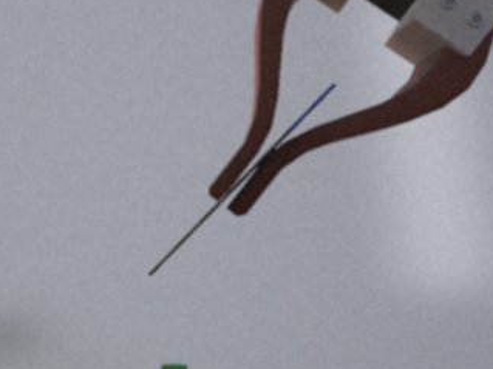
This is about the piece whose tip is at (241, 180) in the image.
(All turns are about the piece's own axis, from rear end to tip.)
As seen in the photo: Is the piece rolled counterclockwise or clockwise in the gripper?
Clockwise
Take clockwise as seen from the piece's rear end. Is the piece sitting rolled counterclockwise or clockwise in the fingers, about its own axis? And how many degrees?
Counterclockwise, 6°
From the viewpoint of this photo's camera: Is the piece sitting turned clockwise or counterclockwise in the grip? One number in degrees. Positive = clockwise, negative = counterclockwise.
6
